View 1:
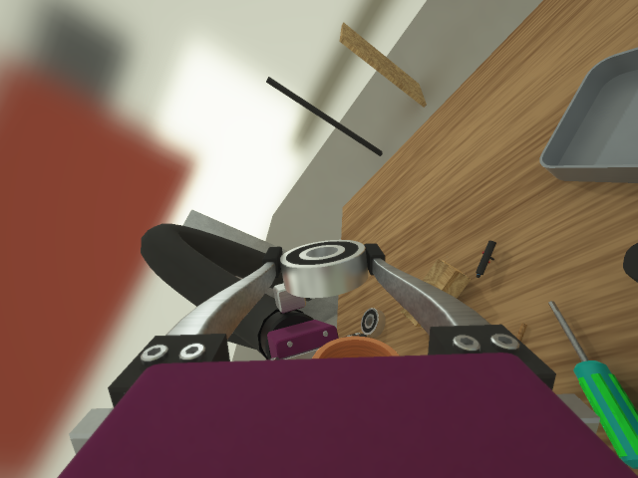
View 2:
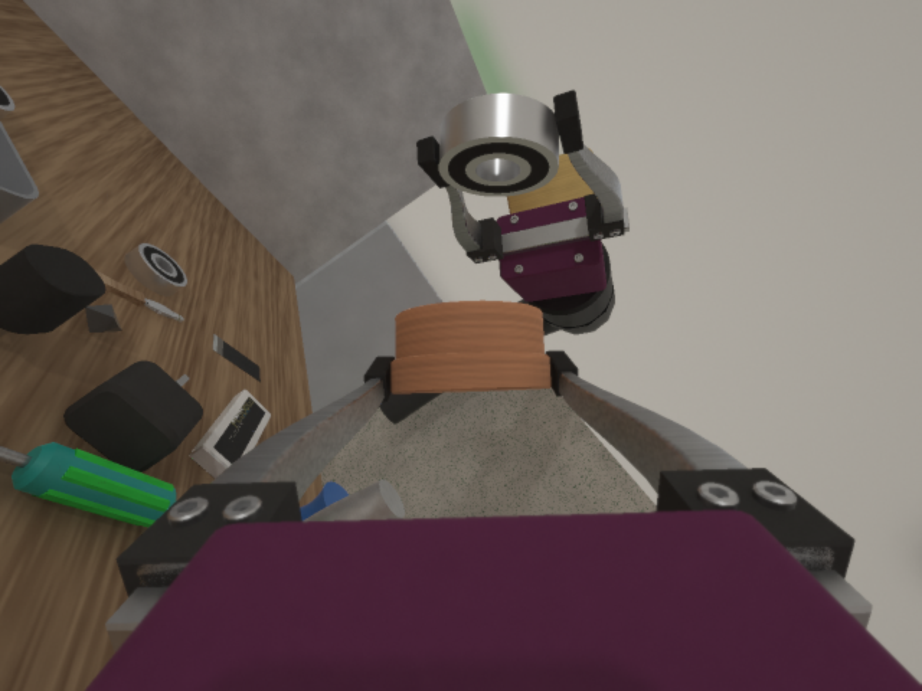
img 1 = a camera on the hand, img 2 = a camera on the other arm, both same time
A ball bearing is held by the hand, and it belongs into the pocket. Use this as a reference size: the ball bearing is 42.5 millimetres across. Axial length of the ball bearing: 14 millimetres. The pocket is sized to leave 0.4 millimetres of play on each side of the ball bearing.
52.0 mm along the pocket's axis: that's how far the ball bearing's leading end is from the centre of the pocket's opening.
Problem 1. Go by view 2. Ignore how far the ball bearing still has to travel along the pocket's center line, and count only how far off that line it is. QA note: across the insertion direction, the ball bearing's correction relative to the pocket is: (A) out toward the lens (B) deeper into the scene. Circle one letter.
B
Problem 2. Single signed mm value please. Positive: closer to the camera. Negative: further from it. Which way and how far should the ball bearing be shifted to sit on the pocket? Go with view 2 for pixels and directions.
-3.7
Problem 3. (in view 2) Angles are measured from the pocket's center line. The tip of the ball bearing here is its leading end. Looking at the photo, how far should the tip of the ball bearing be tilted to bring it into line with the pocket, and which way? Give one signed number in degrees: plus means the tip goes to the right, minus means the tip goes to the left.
4°
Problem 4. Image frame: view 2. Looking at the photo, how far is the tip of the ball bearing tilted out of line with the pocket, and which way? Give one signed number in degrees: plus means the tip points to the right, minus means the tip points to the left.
-4°
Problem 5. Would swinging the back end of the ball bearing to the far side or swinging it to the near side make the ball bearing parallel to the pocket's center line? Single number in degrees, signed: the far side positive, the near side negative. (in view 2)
2
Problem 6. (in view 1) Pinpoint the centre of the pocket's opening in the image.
[356, 363]
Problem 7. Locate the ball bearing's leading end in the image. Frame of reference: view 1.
[326, 278]
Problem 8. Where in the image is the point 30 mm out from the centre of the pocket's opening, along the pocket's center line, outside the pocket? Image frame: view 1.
[353, 315]
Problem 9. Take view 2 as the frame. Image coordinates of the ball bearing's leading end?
[497, 170]
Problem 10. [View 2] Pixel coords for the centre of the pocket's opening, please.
[468, 317]
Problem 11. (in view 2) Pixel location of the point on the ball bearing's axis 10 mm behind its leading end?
[498, 144]
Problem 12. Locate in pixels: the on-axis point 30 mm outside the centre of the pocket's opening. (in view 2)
[465, 235]
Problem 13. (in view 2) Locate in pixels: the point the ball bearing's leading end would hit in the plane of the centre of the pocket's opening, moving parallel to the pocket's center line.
[504, 313]
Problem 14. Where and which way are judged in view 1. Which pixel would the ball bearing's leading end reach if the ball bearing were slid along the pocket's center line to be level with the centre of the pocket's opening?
[332, 365]
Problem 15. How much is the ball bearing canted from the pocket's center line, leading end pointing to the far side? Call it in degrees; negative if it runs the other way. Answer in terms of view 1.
-1
